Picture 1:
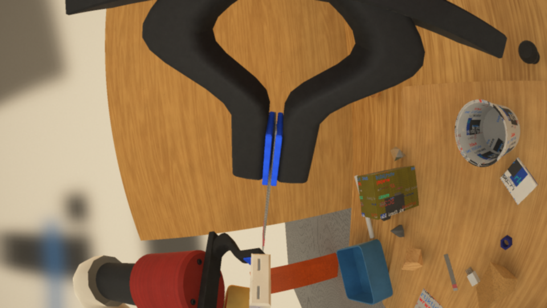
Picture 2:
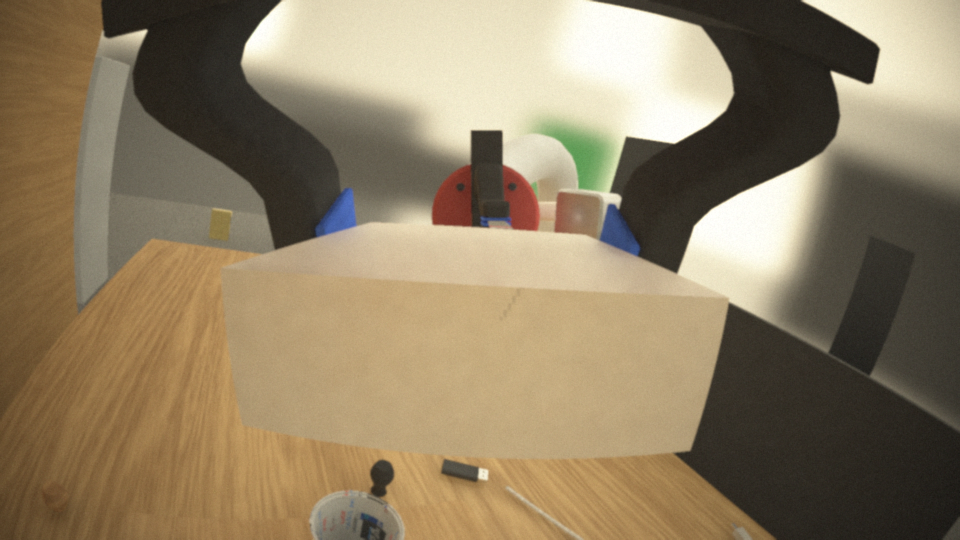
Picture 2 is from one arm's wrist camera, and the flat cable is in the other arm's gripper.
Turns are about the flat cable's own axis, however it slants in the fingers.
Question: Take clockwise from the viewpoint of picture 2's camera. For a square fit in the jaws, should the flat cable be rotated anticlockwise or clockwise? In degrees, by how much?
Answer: Anticlockwise, 4°

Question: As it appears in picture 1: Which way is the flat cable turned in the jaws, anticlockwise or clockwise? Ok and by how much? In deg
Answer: Anticlockwise, 4°
